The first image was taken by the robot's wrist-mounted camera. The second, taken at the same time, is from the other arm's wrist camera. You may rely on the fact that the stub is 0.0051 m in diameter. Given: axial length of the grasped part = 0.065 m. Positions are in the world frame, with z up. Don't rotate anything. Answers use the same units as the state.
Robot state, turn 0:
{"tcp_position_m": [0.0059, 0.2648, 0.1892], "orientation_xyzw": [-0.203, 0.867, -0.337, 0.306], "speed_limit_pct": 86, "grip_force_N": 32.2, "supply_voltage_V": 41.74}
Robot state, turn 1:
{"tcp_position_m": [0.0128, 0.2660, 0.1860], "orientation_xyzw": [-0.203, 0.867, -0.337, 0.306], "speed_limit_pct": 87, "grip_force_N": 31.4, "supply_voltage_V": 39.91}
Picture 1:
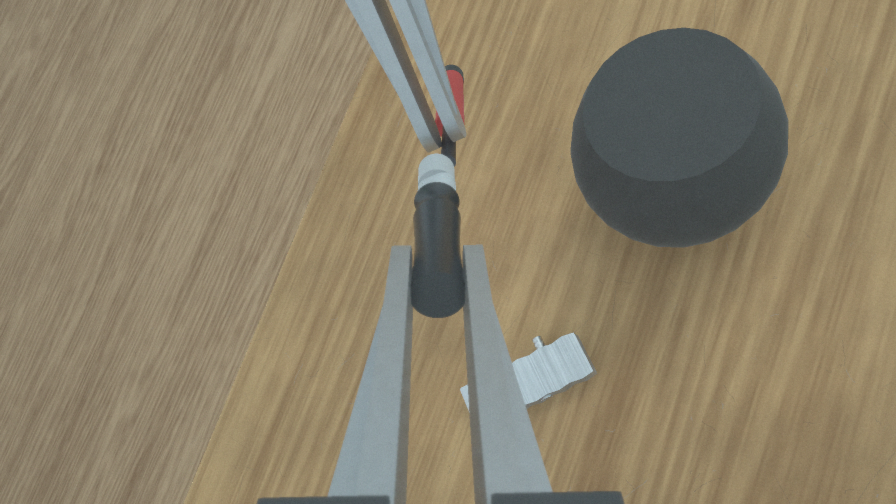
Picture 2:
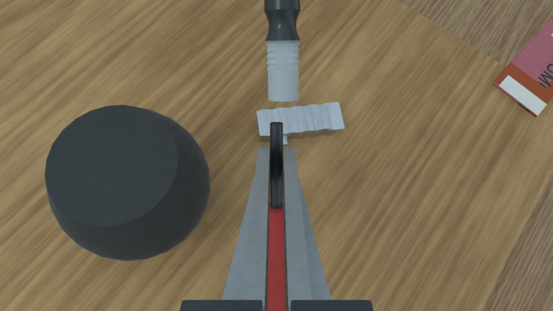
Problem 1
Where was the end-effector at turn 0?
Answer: [0.0059, 0.2648, 0.1892]

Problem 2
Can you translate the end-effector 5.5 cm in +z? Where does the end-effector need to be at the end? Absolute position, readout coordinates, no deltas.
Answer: [0.0128, 0.2660, 0.2410]
